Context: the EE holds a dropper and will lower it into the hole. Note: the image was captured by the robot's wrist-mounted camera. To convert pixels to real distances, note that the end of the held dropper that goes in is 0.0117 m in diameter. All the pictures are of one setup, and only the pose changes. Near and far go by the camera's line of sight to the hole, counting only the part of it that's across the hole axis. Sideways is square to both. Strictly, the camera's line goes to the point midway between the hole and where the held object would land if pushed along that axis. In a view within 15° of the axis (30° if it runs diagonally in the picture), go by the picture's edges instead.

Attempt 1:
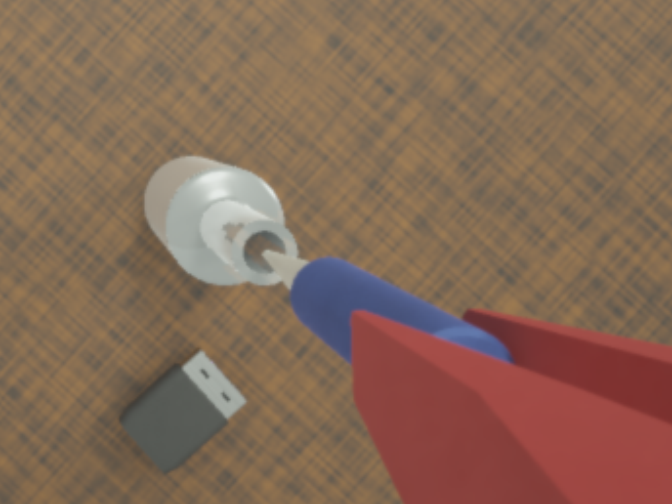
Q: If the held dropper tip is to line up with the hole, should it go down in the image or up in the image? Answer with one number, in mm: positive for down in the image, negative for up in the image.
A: 0.0
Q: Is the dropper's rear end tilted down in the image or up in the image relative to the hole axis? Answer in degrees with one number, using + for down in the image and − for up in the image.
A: 0
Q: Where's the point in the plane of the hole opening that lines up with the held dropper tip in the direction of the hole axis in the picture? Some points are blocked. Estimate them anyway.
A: (264, 252)

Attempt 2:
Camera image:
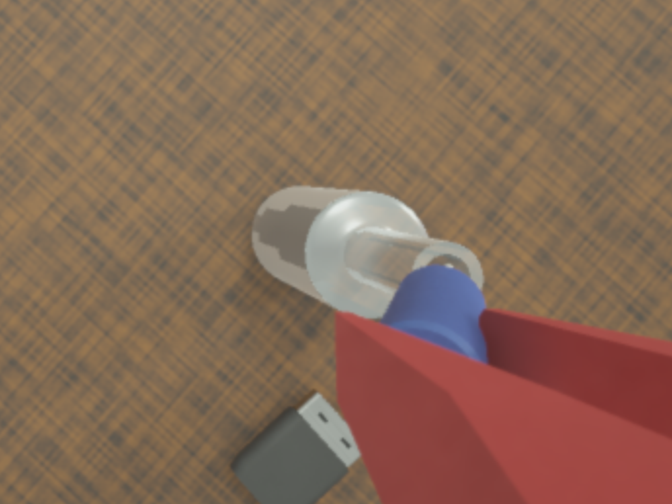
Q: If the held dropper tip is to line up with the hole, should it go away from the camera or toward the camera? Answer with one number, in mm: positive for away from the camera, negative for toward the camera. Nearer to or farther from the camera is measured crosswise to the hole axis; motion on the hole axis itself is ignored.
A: 0.7
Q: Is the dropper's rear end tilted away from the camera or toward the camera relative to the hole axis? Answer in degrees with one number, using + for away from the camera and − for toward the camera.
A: -28
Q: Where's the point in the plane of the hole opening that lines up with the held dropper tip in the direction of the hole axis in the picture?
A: (447, 268)

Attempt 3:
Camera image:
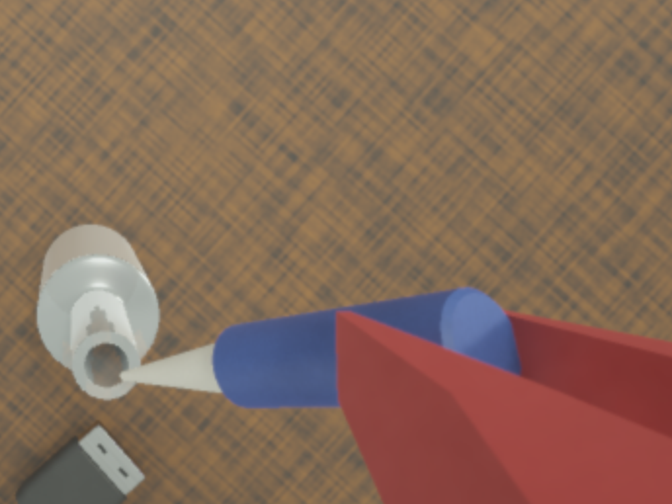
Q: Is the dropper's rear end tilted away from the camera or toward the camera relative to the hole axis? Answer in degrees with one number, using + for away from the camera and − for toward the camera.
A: -16
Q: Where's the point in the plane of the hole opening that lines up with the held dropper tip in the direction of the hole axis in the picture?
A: (121, 364)

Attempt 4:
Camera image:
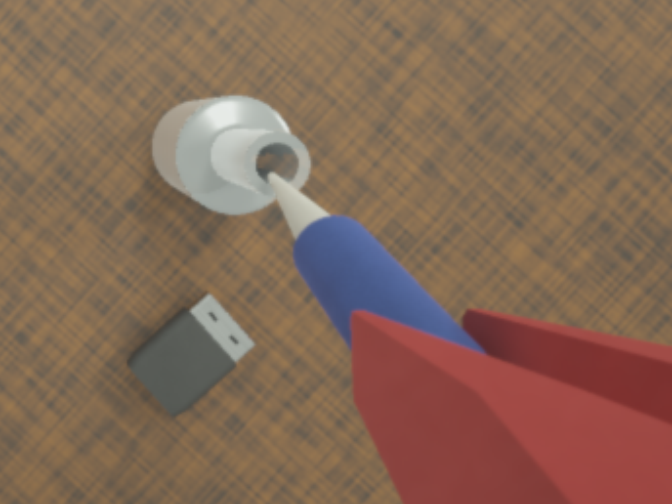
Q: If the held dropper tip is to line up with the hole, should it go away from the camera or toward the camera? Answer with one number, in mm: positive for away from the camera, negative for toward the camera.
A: 2.2
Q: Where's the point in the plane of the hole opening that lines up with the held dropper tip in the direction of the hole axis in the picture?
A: (266, 175)

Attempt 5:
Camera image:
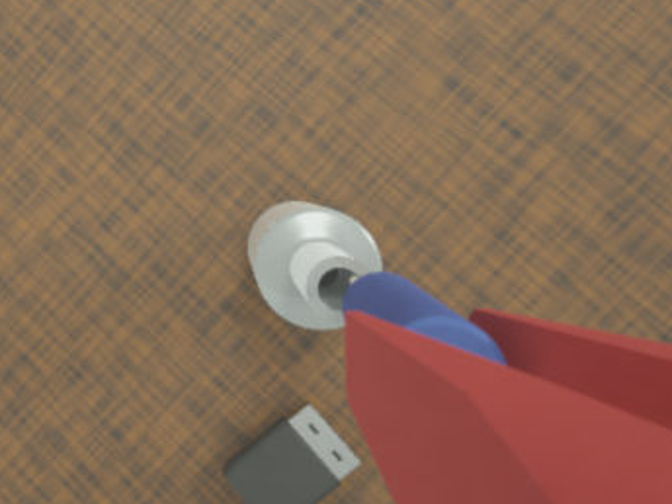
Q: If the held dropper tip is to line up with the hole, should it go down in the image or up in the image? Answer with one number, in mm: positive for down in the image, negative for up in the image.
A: 3.0
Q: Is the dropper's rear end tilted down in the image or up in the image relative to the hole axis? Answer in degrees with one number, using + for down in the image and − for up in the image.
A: 0
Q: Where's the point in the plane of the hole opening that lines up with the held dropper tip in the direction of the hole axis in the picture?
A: (352, 279)

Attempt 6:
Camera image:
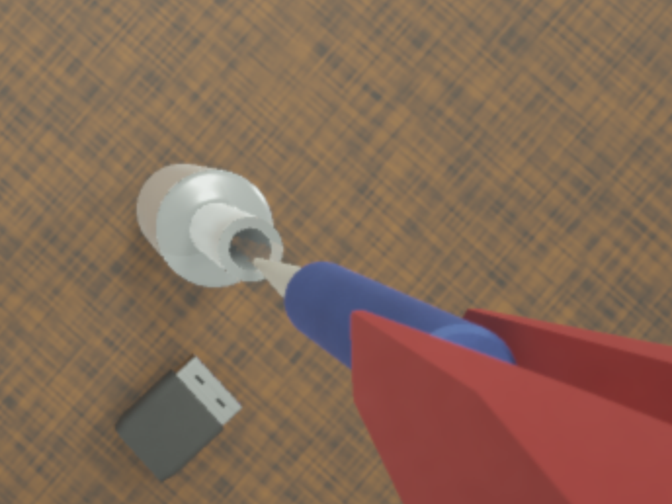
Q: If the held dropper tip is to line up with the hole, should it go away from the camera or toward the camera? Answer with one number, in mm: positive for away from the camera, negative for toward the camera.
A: -1.7
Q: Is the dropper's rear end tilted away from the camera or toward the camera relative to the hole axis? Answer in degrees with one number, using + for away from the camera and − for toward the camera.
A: 2
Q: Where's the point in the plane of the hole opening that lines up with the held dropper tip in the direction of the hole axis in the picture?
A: (251, 258)

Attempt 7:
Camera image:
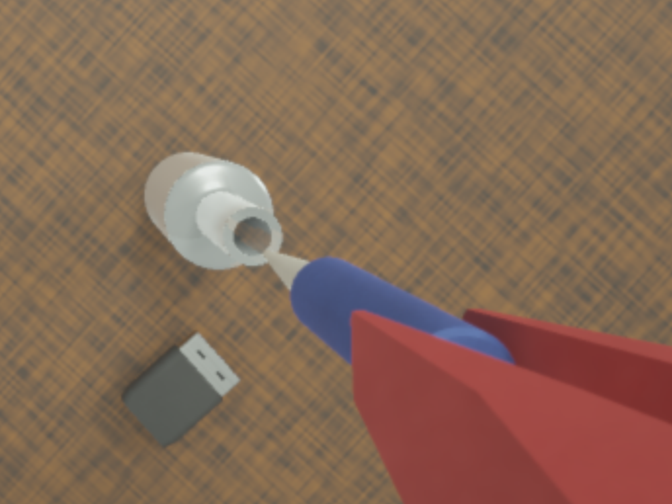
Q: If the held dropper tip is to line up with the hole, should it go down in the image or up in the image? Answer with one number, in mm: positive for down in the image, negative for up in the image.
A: -0.6
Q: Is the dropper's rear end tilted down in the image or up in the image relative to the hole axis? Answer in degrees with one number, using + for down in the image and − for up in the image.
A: 0
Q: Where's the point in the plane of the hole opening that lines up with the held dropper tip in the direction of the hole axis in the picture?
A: (243, 238)

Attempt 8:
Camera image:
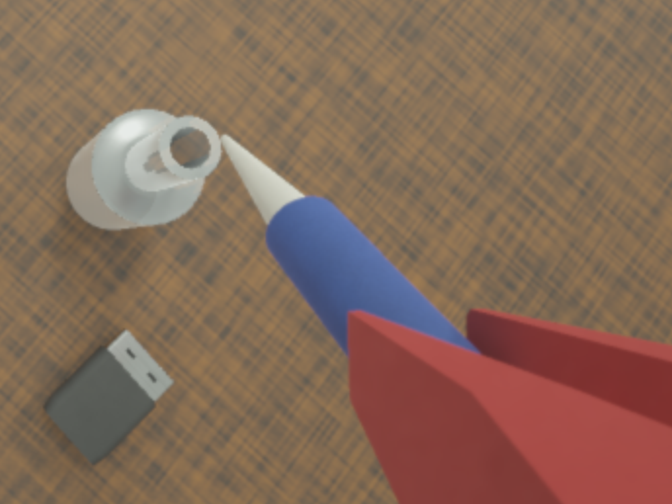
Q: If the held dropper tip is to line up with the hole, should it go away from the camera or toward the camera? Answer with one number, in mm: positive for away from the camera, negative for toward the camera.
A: -3.9
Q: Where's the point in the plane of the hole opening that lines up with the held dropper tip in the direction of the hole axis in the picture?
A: (204, 147)
